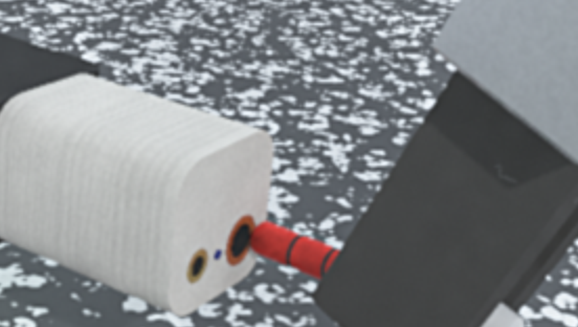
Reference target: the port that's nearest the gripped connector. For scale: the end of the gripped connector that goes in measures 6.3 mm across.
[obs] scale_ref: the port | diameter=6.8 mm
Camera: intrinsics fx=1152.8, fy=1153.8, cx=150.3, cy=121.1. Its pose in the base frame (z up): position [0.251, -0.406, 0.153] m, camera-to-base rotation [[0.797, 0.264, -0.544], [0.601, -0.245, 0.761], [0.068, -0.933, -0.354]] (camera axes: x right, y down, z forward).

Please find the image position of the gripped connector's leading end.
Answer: [257, 235]
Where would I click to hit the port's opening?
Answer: [240, 240]
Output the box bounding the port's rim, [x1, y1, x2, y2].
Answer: [230, 222, 250, 257]
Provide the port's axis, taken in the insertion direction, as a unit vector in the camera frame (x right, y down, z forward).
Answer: [-0.80, -0.26, 0.54]
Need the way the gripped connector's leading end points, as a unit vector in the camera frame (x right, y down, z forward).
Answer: [-0.73, -0.25, 0.63]
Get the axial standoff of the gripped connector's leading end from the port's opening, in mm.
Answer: 1.1 mm
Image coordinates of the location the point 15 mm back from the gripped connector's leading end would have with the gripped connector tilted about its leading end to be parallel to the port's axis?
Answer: [327, 261]
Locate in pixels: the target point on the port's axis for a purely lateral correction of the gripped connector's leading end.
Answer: [245, 242]
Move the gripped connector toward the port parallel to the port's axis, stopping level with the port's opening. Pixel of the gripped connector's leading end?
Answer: [252, 233]
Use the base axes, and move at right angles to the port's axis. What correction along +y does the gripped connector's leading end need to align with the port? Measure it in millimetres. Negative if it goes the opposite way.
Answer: -4.2
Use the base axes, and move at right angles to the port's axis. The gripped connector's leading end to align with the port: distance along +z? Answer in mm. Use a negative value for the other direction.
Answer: 0.1
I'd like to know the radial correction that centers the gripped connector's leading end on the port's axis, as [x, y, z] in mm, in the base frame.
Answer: [0.0, -4.2, 0.1]
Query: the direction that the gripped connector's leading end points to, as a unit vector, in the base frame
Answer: [-0.99, 0.10, -0.04]
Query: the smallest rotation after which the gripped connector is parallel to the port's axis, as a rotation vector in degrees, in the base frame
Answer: [0, 2, 6]
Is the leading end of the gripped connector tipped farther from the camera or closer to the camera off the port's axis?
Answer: farther
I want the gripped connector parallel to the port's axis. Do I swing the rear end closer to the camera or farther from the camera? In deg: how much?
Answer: farther, 6.0 deg
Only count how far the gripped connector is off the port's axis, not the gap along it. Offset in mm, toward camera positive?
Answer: -3.7 mm
